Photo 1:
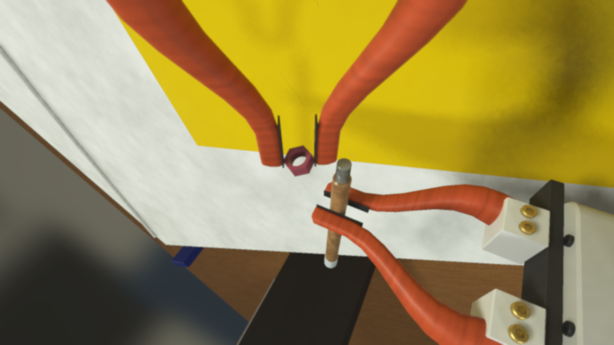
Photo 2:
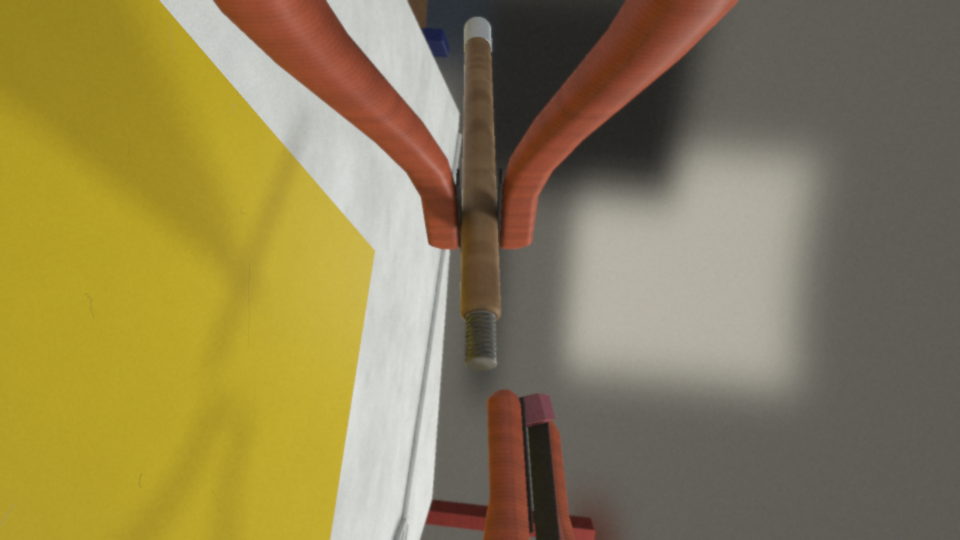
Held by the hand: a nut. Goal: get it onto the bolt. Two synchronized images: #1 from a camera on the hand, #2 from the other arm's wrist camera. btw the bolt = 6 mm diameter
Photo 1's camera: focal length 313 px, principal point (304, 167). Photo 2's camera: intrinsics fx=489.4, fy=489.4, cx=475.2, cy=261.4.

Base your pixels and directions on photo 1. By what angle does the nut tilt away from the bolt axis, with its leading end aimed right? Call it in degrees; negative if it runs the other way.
+15
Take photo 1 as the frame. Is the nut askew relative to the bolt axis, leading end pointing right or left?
Right
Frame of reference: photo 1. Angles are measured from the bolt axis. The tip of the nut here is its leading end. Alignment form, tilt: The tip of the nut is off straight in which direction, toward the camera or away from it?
The tip is off straight by 7° away from the camera.
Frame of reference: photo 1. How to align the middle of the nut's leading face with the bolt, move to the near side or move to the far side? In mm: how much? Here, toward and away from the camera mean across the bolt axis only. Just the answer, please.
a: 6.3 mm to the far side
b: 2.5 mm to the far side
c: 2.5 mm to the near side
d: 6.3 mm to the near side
b
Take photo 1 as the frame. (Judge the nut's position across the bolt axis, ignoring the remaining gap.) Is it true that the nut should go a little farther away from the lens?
Yes
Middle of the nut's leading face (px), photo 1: (301, 164)
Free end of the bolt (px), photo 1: (344, 163)
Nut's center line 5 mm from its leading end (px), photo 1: (297, 157)
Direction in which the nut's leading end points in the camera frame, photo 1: [0.29, 0.48, 0.83]
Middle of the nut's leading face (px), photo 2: (522, 399)
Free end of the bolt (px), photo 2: (481, 365)
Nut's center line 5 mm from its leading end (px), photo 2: (528, 424)
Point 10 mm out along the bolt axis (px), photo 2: (481, 420)
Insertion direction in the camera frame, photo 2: [0.00, -0.82, 0.57]
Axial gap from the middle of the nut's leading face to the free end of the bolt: 1.6 mm
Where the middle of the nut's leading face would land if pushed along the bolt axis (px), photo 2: (522, 391)
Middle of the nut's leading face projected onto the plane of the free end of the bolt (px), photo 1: (301, 166)
